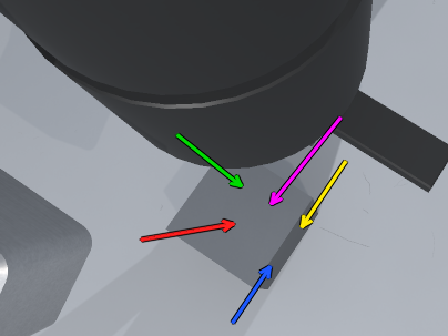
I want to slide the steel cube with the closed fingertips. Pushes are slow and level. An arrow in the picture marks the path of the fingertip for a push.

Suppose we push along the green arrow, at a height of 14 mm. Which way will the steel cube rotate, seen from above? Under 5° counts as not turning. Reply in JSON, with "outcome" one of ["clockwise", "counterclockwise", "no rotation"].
{"outcome": "clockwise"}
